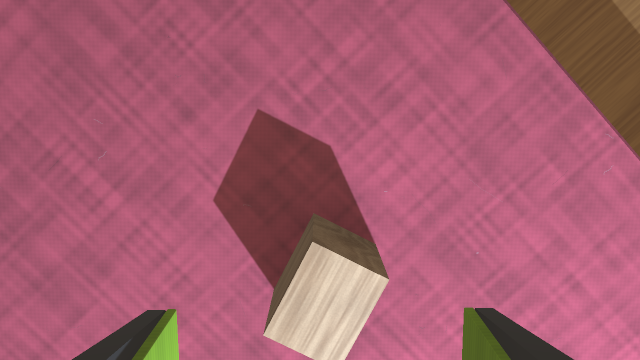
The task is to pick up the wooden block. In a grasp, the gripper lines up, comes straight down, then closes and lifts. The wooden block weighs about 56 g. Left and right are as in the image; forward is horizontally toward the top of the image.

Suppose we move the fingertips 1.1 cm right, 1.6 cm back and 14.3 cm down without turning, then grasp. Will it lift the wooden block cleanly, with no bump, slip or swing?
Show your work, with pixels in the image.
Open fingertips: (280, 238) and (404, 237)
Their height above the table: 1.5 cm
Way in: clear.
The fingers overlap it by 3.9 cm from their tips.
Width at the pads: 4.1 cm
Once gripped, the pads press on it about 25° from head-on.
Weight: about 56 g
Center of mass: (325, 285), 2.0 cm horizontally from the middle of where it's gripped
The pads can hold that.
Answer: Yes

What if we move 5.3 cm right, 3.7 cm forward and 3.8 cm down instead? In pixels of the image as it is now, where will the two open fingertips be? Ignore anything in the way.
(400, 155) and (621, 153)

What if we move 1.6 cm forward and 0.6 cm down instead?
(183, 263) and (457, 262)

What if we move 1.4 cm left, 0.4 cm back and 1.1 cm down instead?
(132, 337) and (389, 335)

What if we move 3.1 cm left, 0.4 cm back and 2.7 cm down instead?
(92, 311) and (321, 309)

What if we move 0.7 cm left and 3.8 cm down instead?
(187, 282) and (400, 281)
